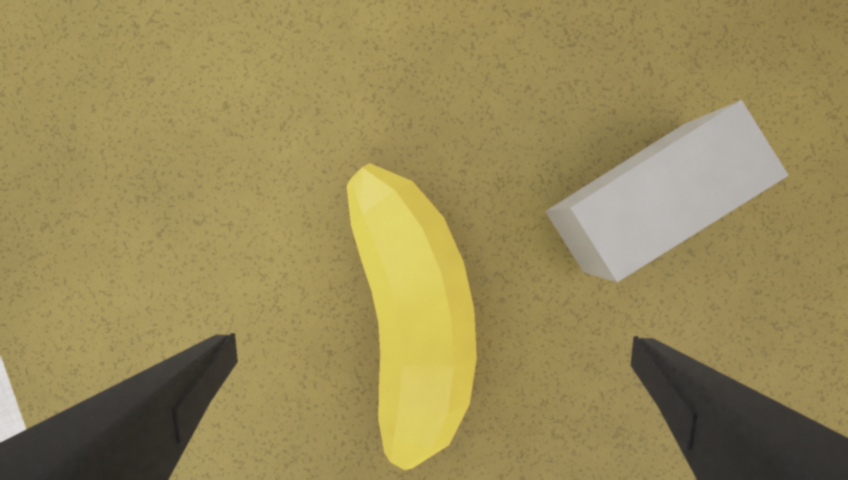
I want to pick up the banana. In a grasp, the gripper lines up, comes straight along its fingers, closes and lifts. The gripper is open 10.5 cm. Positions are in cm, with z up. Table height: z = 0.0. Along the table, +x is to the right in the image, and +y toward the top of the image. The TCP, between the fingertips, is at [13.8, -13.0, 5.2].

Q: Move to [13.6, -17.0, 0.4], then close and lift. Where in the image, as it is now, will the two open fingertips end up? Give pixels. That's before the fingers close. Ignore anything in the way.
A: [279, 430] and [578, 433]

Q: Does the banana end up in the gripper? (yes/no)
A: yes

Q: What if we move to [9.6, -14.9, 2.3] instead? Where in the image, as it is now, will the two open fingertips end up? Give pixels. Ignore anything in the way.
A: [137, 384] and [465, 387]

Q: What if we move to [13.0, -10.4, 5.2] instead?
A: [209, 248] and [604, 250]
